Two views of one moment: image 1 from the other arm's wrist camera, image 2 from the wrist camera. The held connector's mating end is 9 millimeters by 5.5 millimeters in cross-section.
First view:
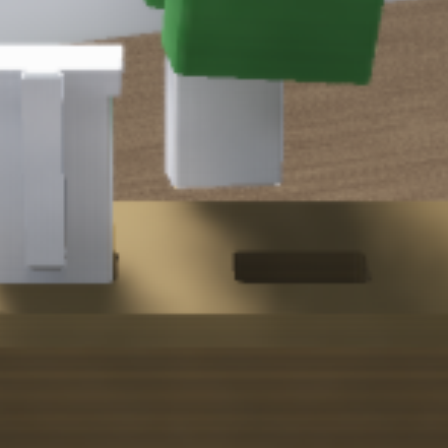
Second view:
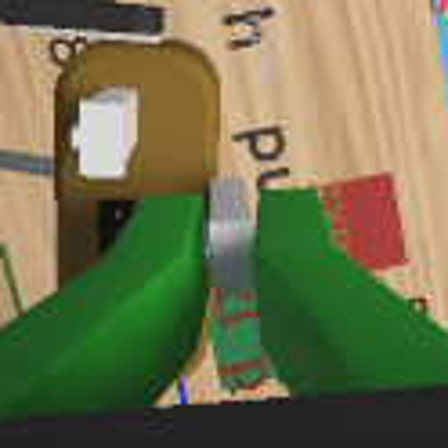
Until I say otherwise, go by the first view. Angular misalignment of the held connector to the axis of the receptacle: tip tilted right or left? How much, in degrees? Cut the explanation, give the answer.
0°
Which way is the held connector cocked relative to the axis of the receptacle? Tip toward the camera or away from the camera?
toward
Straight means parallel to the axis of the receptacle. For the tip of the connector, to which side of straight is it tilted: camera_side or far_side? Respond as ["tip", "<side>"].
["tip", "camera_side"]
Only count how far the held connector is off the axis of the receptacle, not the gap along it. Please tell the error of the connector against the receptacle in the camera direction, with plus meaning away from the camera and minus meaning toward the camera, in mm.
+18 mm
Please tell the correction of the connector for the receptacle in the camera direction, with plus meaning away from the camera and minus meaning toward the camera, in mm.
-18 mm
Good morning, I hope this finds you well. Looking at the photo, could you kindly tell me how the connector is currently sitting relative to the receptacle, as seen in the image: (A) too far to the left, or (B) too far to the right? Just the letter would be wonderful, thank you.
A
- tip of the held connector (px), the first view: (223, 179)
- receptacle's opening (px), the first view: (300, 266)
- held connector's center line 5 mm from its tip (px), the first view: (223, 120)
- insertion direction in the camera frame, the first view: [0.00, 0.95, 0.30]
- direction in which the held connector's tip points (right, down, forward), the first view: [0.00, 0.97, 0.24]
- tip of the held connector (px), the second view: (229, 202)
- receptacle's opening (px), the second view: (116, 226)
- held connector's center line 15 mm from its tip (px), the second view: (232, 232)
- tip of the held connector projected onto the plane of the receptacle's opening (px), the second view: (229, 202)
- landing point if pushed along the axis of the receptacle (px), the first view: (223, 183)
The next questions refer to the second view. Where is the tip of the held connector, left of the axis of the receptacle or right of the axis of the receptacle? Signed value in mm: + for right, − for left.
+16
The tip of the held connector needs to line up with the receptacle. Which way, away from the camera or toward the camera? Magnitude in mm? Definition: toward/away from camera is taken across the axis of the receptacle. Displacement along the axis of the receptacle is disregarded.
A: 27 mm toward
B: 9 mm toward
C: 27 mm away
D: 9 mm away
D
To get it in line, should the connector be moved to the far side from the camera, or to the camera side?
To the far side from the camera, 9 mm.
